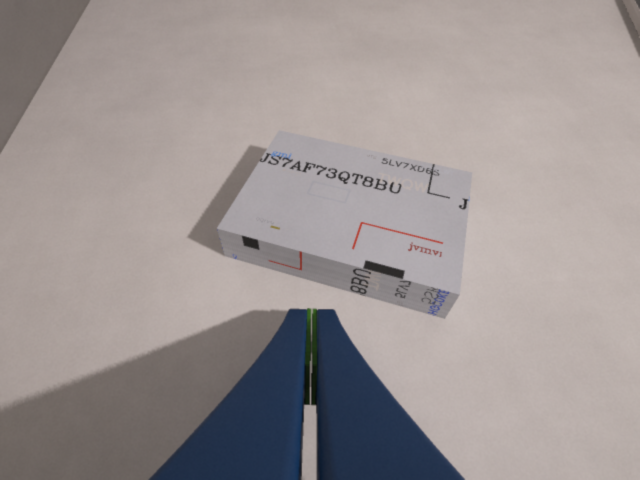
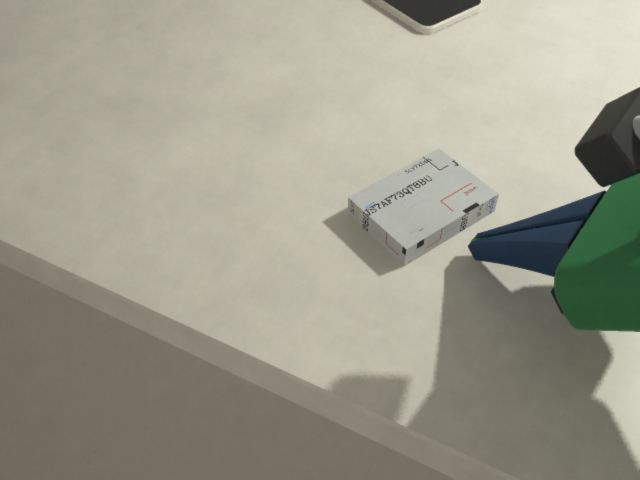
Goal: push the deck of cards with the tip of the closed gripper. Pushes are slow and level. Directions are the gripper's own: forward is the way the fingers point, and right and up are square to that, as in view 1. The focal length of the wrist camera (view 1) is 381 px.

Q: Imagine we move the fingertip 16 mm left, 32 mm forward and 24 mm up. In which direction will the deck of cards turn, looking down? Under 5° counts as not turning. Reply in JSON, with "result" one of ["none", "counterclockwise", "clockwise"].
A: {"result": "clockwise"}
